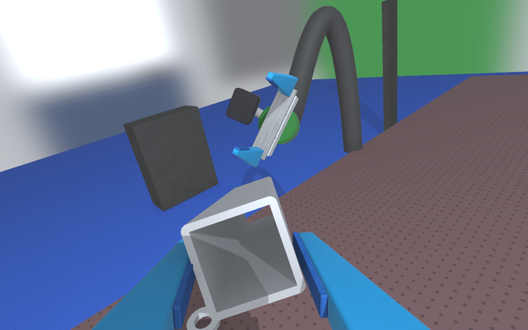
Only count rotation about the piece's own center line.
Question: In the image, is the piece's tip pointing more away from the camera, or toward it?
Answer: away

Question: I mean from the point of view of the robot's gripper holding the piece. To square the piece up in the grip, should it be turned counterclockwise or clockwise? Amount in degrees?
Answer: 17° clockwise

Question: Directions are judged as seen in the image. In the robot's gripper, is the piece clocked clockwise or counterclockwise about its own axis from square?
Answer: counterclockwise

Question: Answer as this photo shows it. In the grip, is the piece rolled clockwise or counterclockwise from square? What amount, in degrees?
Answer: 17° counterclockwise
